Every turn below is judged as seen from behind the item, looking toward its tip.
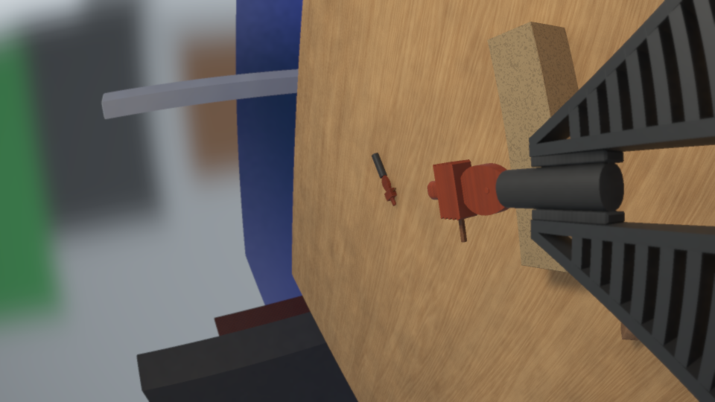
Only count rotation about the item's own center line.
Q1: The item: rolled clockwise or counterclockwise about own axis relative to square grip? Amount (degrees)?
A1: Counterclockwise, 9°
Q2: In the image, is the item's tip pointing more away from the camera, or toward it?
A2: Away
